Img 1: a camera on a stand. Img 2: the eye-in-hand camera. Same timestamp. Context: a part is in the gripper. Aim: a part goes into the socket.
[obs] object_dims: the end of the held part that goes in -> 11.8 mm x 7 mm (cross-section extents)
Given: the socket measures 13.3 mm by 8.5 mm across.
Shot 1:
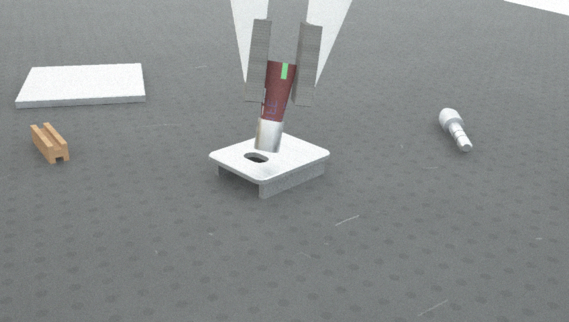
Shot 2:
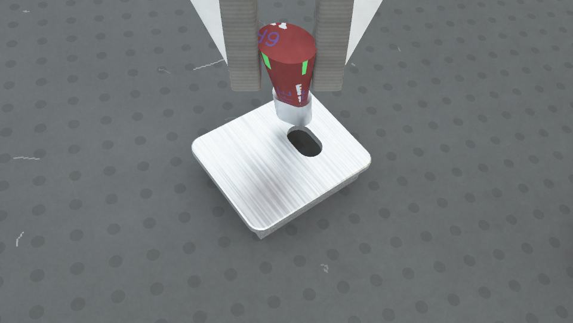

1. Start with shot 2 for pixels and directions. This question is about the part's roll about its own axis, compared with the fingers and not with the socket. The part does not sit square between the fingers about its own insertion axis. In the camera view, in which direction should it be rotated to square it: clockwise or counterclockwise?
Counterclockwise

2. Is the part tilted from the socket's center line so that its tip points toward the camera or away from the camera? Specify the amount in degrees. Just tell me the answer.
Away, 15.2°

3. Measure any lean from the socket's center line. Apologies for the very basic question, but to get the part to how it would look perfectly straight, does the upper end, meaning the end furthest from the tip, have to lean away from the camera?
Yes

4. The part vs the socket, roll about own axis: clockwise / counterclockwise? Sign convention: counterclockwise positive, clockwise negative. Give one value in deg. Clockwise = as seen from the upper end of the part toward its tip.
29.4

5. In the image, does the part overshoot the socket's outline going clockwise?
No.

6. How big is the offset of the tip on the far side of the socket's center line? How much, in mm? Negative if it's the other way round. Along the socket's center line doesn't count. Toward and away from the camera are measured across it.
4.8

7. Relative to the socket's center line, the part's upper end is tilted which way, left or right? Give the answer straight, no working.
Left

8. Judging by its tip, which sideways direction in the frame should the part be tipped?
Left

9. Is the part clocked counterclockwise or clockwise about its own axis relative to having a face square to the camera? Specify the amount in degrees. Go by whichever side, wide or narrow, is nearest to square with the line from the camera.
Clockwise, 29.4°

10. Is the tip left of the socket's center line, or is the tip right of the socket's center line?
Left

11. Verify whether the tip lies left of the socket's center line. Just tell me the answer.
Yes
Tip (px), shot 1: [266, 150]
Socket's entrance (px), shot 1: [256, 157]
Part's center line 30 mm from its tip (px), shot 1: [277, 83]
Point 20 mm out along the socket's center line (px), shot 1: [256, 116]
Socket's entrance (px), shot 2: [304, 140]
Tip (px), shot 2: [294, 114]
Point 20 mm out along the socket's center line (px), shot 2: [314, 99]
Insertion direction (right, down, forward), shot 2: [-0.11, 0.56, 0.82]
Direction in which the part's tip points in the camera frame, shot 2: [0.07, 0.36, 0.93]
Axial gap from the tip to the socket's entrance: 5.7 mm
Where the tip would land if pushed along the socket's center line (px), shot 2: [292, 126]
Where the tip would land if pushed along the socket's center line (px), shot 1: [266, 162]

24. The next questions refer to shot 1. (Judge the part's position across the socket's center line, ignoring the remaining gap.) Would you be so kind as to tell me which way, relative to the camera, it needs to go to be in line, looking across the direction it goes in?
Away from the camera

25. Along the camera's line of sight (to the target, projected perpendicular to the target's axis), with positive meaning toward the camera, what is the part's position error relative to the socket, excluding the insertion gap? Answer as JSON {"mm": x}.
{"mm": 5.1}

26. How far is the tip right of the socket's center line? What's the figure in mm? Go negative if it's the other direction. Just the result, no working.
4.5

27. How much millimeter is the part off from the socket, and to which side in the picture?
4.5 mm to the right
